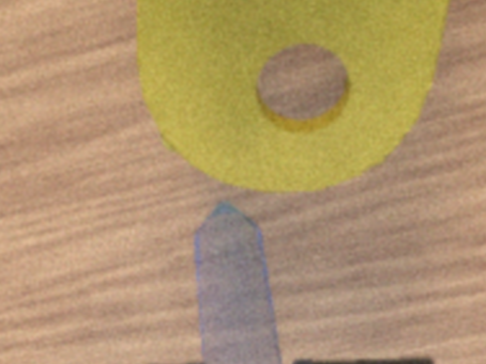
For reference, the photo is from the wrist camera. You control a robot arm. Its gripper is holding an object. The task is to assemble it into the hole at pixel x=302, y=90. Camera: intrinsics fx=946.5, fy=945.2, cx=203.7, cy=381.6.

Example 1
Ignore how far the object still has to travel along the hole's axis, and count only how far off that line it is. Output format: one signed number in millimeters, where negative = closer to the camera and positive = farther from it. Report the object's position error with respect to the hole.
12.0
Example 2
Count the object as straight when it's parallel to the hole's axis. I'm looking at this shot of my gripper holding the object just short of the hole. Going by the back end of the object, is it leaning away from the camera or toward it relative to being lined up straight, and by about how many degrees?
Away from the camera, 4°
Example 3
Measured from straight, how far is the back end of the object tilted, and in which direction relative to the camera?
4°, away from the camera
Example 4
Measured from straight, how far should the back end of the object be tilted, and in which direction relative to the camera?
4°, toward the camera
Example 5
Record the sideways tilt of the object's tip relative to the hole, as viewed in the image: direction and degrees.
Left, 6°
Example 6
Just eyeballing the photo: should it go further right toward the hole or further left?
It should go further right.
